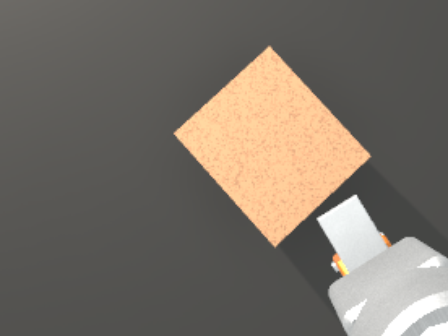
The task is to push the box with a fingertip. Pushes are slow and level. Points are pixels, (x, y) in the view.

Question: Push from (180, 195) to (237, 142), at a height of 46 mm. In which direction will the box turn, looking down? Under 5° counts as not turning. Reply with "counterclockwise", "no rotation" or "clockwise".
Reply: clockwise
